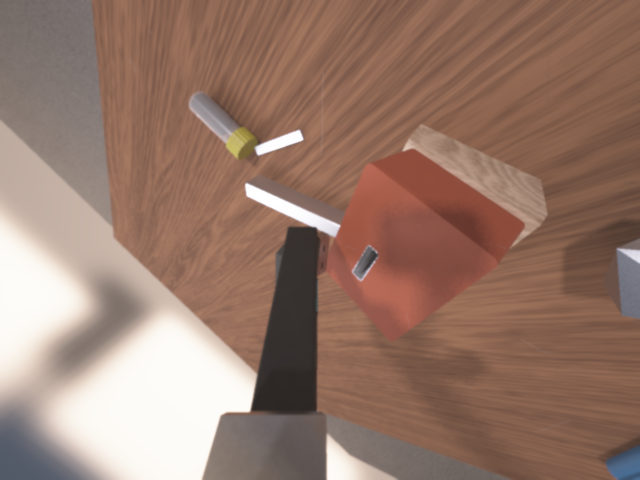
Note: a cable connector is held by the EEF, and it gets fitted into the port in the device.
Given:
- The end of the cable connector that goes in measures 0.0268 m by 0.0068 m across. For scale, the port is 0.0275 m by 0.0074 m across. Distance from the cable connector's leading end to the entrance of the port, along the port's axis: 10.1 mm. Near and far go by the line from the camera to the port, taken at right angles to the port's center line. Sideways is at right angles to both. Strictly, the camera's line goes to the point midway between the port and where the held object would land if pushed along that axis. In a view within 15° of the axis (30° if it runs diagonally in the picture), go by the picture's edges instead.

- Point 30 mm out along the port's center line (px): [327, 290]
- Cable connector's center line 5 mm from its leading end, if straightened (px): [317, 255]
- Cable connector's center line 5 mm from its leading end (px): [318, 254]
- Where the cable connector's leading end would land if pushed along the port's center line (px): [335, 245]

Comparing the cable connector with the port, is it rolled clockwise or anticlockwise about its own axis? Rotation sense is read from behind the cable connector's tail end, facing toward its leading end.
Anticlockwise

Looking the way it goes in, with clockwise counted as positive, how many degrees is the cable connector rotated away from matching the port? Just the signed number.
-20
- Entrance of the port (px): [364, 264]

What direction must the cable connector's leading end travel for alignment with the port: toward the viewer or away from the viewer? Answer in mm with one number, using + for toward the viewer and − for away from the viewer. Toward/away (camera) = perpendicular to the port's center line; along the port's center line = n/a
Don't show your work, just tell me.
13.8

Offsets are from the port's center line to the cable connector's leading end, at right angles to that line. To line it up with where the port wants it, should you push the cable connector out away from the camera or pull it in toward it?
Pull in
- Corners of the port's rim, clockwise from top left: [368, 245], [378, 254], [360, 280], [352, 272]

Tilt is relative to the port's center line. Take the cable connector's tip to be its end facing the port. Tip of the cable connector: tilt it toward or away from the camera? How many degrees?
Toward, 10°
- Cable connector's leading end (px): [323, 251]
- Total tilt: 10 deg
